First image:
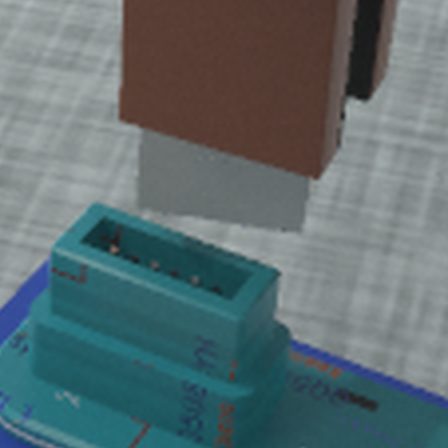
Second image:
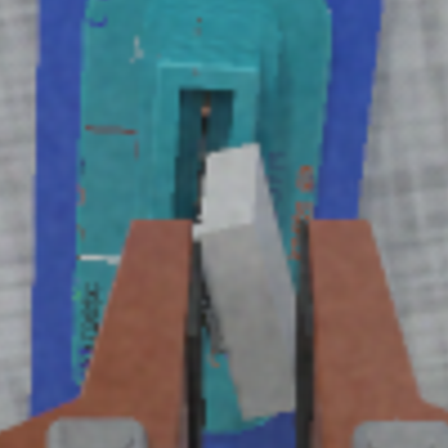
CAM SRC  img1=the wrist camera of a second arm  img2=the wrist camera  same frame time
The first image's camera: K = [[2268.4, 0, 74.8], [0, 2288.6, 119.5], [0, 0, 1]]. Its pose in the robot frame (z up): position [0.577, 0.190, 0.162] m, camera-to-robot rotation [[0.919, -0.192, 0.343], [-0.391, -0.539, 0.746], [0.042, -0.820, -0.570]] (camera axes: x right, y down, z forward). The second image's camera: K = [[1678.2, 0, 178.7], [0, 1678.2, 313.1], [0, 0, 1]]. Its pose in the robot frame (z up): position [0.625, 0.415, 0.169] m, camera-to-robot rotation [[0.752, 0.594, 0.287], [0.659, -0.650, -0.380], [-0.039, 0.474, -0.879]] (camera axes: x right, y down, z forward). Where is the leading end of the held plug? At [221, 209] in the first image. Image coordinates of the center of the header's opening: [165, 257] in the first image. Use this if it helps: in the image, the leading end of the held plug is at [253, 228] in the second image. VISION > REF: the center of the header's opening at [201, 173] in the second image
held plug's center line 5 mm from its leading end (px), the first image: [225, 171]
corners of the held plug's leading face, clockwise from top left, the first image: [143, 182], [307, 207], [302, 235], [135, 210]
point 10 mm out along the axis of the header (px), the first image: [171, 182]
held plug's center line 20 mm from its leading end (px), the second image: [248, 323]
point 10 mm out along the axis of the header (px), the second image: [198, 215]
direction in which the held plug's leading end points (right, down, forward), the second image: [0.06, -0.47, 0.88]
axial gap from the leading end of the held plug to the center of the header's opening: 4 mm
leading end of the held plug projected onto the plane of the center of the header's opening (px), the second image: [253, 210]
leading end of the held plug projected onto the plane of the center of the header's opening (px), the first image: [218, 241]
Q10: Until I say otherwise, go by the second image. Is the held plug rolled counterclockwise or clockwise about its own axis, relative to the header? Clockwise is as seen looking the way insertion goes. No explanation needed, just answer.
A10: counterclockwise
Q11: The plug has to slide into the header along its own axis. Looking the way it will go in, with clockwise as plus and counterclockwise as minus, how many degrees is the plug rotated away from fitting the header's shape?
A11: -18°
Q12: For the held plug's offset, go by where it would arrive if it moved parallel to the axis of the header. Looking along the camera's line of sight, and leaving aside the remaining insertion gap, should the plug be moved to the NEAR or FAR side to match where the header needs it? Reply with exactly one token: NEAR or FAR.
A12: NEAR
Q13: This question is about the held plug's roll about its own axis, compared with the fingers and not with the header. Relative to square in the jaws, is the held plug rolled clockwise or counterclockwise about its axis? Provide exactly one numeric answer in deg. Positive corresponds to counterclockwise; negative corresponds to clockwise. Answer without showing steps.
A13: 13
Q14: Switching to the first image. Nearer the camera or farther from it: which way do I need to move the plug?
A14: Nearer the camera.
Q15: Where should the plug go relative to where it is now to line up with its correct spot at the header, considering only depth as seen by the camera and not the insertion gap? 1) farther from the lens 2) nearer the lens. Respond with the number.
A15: 2
